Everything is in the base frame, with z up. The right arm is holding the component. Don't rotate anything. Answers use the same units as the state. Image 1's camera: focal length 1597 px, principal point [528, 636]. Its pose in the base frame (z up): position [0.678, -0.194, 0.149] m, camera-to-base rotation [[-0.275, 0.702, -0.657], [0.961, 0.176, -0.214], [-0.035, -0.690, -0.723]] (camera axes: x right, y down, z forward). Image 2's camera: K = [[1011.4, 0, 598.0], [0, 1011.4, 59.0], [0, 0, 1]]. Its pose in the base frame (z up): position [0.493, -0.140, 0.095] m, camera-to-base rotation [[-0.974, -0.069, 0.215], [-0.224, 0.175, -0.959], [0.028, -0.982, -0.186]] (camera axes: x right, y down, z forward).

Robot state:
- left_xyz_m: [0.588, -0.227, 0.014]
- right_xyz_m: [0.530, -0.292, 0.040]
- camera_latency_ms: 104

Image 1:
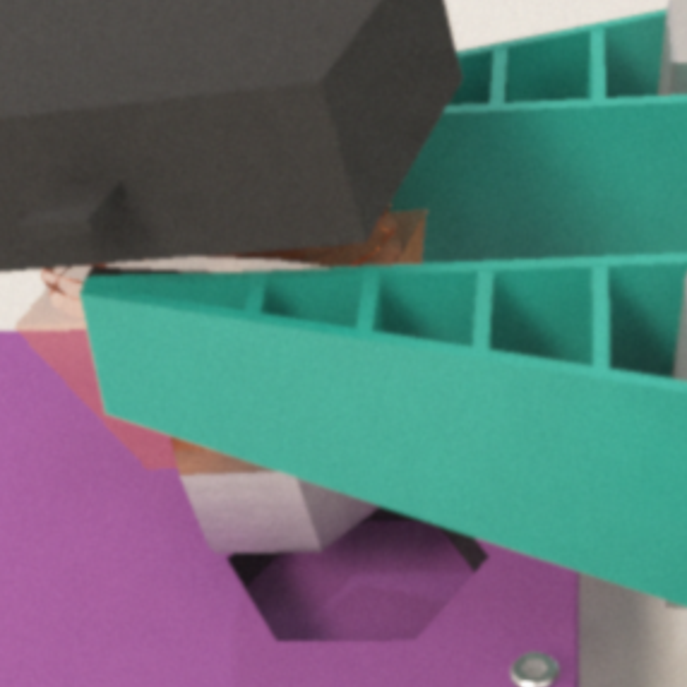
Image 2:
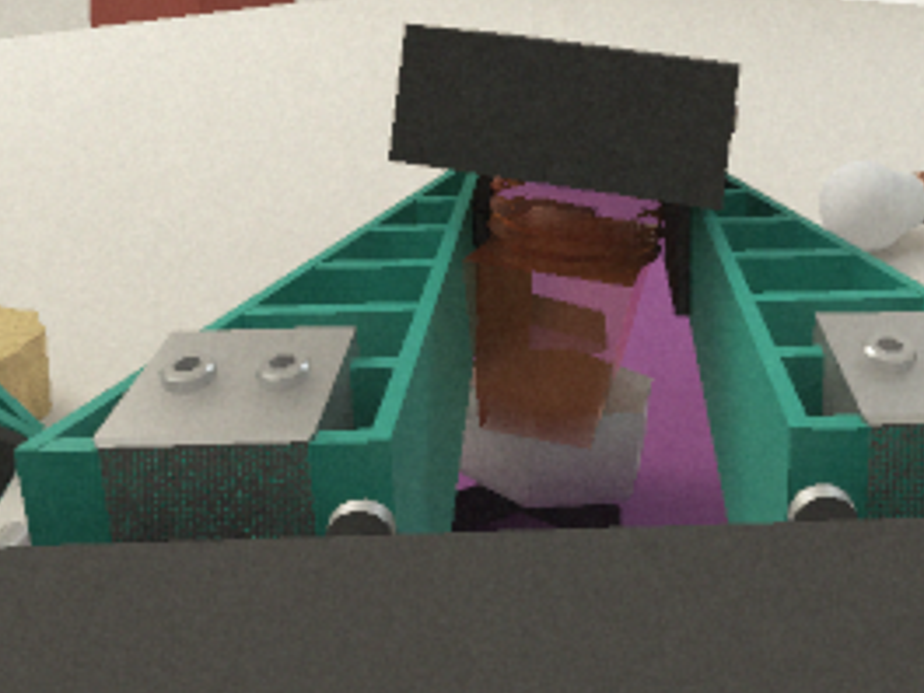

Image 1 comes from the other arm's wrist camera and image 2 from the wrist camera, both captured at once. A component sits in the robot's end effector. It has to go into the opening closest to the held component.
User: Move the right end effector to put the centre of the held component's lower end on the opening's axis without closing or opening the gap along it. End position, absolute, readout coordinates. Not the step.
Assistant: [0.532, -0.284, 0.040]

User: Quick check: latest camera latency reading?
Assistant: 104 ms
